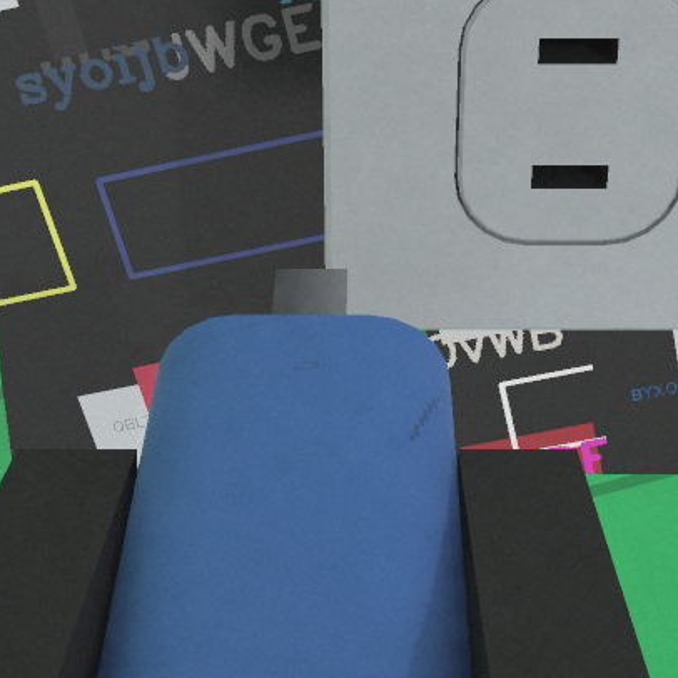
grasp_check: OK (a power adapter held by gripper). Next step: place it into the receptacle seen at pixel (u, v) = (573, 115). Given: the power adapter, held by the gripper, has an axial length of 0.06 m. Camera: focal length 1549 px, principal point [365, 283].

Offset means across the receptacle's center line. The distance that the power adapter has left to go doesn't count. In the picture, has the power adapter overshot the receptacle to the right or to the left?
It has overshot to the left.

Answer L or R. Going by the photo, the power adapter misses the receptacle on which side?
L

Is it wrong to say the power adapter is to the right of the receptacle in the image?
Yes

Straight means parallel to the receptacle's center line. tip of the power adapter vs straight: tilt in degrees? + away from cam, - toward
-4°

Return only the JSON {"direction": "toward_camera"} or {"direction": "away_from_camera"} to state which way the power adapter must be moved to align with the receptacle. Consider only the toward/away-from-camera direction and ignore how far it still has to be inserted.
{"direction": "toward_camera"}

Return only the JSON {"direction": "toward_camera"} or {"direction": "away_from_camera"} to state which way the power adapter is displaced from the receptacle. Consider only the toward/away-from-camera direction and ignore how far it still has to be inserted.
{"direction": "away_from_camera"}

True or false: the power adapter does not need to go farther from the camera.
True
